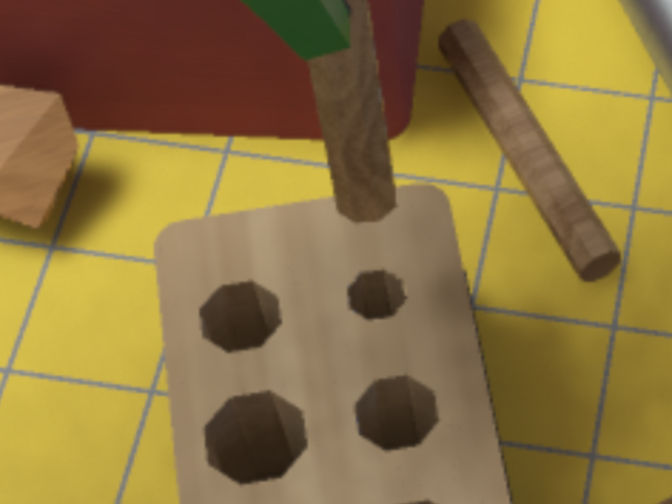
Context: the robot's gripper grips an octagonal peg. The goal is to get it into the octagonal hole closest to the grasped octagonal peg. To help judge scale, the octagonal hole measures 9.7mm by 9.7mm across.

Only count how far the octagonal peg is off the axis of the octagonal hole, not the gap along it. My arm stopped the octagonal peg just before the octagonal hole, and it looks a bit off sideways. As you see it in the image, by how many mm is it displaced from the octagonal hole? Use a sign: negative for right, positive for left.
-1 mm
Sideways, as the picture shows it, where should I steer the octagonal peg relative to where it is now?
Further left
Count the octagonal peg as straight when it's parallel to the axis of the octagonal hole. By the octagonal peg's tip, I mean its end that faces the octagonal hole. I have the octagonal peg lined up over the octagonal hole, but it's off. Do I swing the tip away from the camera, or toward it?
Away from the camera.
